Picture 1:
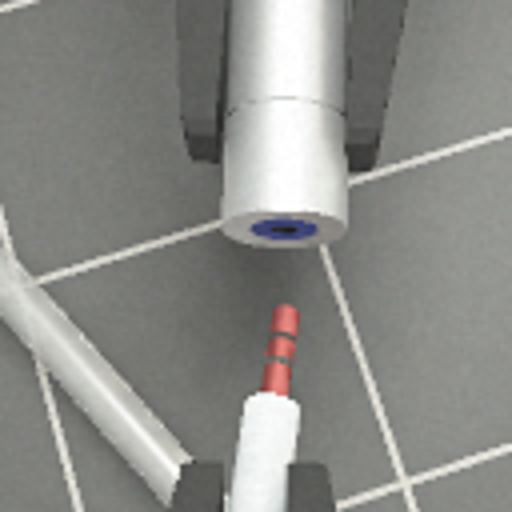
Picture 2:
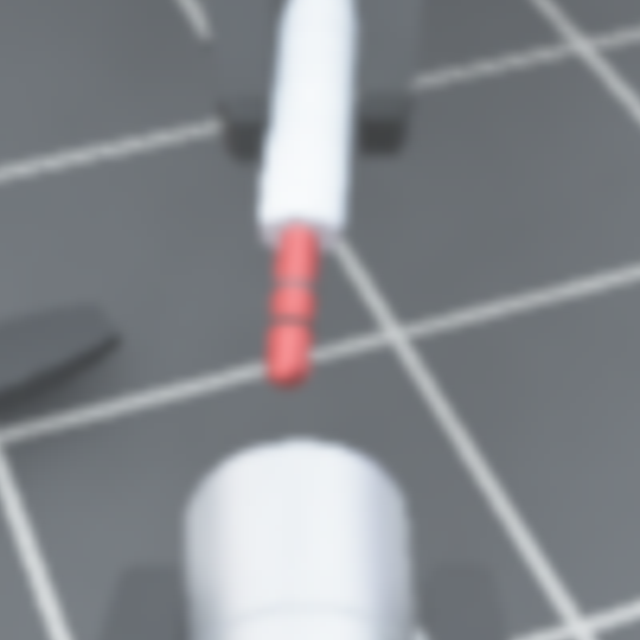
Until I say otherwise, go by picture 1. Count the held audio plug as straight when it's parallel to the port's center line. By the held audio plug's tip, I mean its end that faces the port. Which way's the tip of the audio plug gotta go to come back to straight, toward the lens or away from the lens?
Toward
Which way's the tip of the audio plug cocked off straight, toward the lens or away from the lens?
Away
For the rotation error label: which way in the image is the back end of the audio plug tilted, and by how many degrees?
Left, 7°
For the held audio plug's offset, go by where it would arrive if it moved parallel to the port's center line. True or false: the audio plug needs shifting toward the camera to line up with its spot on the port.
False
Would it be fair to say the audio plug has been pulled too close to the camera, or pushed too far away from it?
pulled
